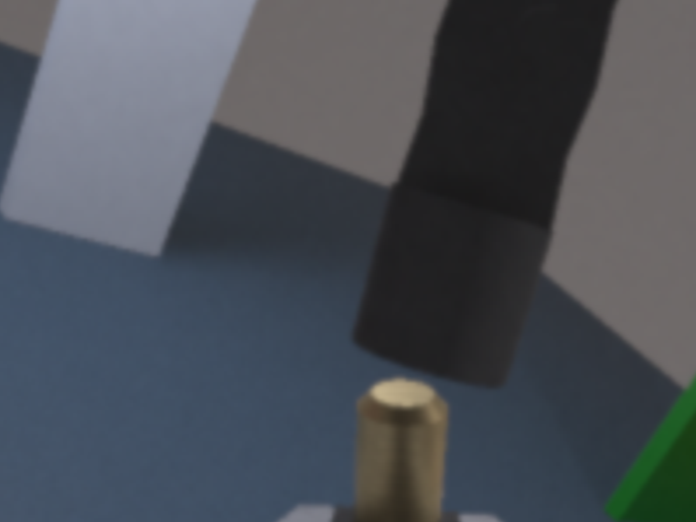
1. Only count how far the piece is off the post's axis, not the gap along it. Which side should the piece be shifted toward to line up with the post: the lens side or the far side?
the far side
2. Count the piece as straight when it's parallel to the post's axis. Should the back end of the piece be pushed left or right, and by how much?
Left, 13°
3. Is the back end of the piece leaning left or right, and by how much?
Right, 13°
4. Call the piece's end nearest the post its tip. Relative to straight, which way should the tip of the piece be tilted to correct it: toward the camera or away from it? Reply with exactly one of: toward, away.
away
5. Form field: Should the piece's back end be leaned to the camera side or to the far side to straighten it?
The back end should be leaned 13° to the camera side.
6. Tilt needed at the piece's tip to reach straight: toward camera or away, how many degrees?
Away, 13°
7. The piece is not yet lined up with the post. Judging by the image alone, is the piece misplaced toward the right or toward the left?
Toward the right
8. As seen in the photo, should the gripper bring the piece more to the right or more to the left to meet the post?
It should bring it more to the left.
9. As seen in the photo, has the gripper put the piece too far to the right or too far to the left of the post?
It has put it too far to the right.
